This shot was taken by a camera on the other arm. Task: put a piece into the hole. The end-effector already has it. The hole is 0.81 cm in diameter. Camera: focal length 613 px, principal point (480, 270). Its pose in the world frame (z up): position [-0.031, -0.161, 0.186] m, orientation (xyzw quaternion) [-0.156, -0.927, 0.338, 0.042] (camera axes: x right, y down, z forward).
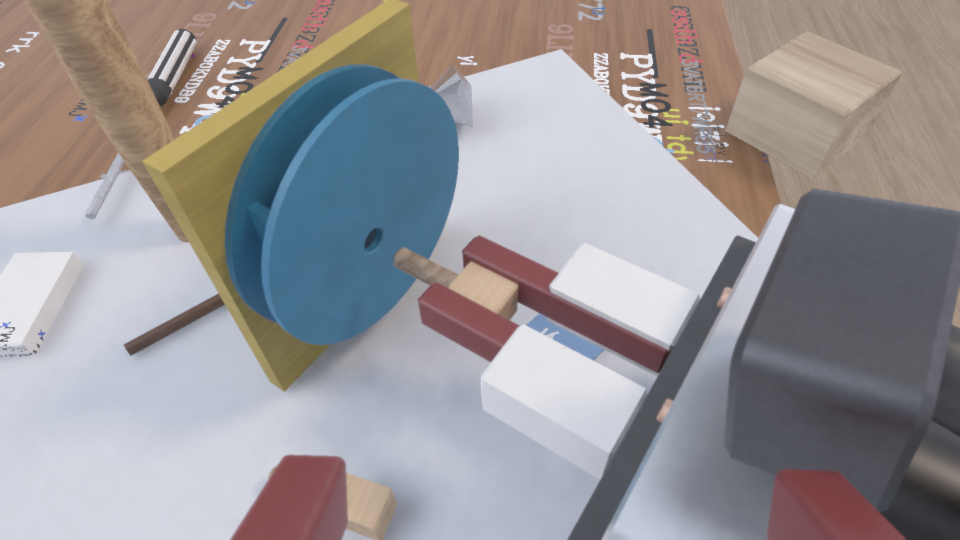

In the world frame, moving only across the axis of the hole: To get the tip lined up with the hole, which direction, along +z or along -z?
-z
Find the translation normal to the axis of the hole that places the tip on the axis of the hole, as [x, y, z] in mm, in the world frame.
[-1.2, -0.9, -0.7]
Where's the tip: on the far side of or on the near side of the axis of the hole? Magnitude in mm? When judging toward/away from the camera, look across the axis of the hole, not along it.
near side, 1.4 mm
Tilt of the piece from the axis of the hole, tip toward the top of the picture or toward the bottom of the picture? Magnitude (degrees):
0 degrees
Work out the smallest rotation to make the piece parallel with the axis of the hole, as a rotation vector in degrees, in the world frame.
[0, 0, -1]
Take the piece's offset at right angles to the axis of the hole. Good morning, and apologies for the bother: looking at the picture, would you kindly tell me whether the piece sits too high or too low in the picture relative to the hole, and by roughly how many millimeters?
Too low, by 0.9 mm
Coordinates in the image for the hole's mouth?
(374, 240)
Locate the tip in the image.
(397, 256)
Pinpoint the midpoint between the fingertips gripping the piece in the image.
(447, 276)
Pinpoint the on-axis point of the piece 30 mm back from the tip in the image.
(482, 299)
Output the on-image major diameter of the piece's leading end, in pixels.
16 px
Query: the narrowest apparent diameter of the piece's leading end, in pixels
8 px
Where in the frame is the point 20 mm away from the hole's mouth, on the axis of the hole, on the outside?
(426, 267)
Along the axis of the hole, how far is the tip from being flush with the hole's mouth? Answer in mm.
10.6 mm
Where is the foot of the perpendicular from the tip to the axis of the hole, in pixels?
(401, 254)
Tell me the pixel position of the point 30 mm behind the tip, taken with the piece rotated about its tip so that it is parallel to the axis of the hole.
(482, 300)
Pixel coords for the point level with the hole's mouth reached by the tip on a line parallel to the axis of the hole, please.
(370, 242)
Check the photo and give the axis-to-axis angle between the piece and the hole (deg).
1 degree
